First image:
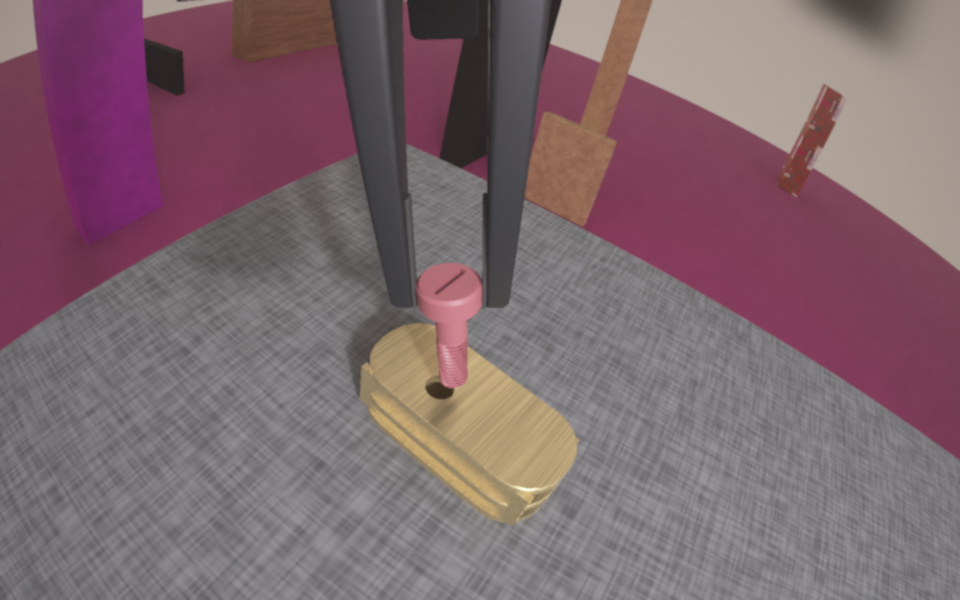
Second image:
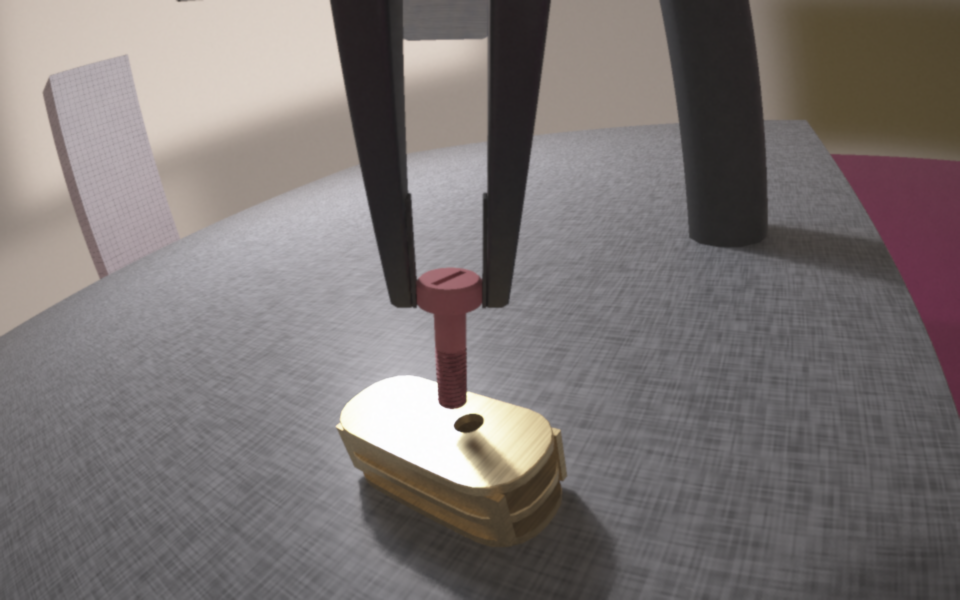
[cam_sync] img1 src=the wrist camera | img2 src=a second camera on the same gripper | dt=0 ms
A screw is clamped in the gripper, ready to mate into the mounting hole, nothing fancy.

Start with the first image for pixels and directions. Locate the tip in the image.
[453, 377]

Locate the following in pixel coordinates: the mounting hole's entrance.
[439, 387]

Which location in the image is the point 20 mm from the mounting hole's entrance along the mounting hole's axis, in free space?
[449, 351]

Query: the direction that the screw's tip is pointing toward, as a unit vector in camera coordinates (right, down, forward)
[0.00, 0.74, 0.67]

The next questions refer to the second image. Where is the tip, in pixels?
[452, 401]

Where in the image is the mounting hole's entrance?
[468, 422]

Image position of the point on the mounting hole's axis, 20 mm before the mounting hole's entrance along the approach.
[455, 373]

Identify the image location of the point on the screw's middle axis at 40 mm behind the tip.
[449, 287]

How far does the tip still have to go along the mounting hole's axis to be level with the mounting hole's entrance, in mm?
9 mm

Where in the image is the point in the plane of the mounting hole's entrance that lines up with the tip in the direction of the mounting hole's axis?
[458, 421]

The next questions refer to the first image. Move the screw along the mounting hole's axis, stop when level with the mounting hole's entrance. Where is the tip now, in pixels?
[449, 392]

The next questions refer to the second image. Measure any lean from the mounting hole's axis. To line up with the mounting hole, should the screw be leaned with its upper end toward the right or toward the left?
Its upper end should be leaned toward the left.

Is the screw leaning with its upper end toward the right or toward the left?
Its upper end is leaning toward the right.

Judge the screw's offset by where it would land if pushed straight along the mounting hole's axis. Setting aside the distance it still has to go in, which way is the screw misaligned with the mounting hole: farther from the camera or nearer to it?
Farther

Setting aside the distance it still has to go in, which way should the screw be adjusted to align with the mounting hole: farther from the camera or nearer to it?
Nearer

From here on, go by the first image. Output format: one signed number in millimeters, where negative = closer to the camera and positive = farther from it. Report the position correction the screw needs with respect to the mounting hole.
1

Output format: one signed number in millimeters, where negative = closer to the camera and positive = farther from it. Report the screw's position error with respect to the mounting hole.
-1

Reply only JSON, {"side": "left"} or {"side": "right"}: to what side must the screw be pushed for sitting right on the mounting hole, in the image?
{"side": "left"}

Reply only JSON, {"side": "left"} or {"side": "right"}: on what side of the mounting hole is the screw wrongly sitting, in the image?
{"side": "right"}
